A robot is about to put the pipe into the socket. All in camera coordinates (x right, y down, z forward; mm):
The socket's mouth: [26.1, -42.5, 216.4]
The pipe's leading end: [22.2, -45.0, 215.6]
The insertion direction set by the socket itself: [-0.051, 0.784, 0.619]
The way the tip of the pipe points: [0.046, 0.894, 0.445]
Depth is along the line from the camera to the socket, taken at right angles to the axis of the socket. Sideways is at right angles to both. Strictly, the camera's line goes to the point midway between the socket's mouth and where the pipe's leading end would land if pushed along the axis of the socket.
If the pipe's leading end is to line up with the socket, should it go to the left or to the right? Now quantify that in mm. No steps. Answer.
4 mm right
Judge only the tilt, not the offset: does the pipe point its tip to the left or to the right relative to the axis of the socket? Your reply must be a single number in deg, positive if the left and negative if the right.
-7
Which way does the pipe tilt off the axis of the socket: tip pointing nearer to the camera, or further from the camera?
nearer
